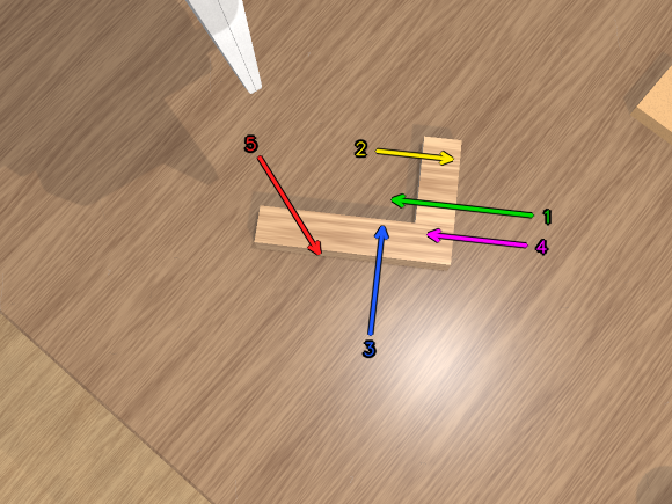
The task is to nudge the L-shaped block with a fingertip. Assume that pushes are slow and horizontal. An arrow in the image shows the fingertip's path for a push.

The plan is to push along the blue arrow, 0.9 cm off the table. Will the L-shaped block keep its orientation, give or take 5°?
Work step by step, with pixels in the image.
The push goes from [370, 333] to [382, 227].
In the image, it goes mostly up.
The center of mass is at [381, 220].
The push's line passes through the center of mass.
Pushing up, through the center of mass, slides it with almost no turn.
Answer: Yes.
